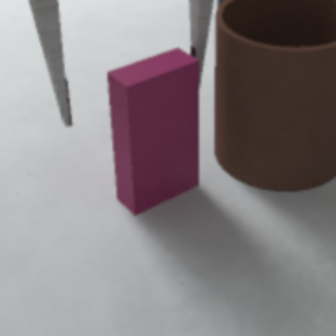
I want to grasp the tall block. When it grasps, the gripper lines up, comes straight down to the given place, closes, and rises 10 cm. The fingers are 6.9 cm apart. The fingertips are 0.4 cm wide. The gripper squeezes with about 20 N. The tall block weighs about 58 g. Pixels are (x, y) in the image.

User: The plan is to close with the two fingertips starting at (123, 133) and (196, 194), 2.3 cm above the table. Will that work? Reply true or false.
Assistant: true
